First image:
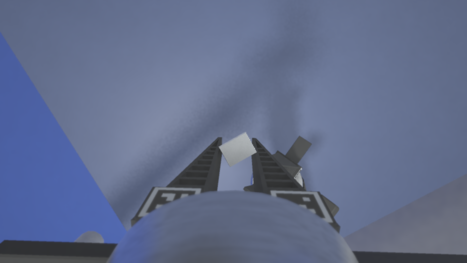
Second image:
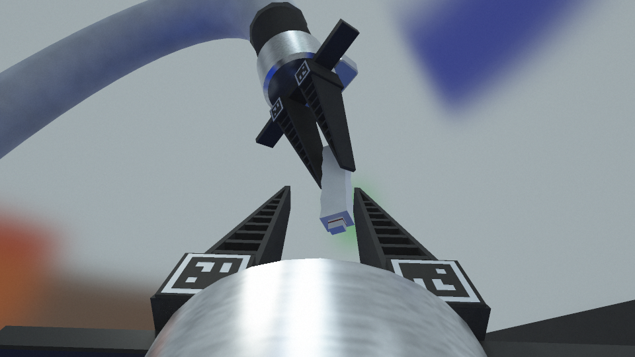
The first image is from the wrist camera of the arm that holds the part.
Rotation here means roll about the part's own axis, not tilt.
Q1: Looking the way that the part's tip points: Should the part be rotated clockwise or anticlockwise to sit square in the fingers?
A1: Clockwise
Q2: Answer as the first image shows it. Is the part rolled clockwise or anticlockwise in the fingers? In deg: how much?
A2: 31° anticlockwise
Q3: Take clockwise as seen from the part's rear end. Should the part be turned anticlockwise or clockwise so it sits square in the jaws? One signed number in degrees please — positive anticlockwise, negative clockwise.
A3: -31
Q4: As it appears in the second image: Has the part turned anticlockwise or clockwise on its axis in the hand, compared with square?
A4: Clockwise
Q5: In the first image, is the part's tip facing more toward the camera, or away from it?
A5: Away
